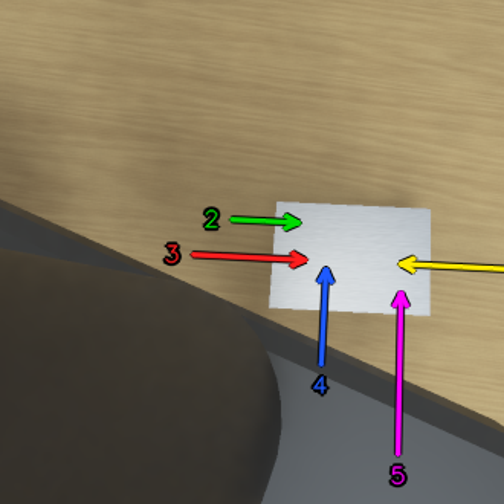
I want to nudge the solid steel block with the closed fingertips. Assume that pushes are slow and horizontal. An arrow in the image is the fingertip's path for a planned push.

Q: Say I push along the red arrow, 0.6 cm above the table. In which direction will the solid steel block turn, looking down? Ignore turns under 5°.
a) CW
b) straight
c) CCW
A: b
